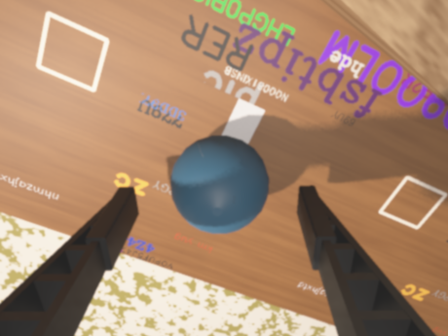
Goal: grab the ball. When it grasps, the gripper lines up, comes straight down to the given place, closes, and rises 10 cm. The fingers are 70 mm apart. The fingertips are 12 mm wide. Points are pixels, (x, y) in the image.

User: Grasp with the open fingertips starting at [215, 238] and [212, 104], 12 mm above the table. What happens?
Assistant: It's held firmly, and lifts cleanly.
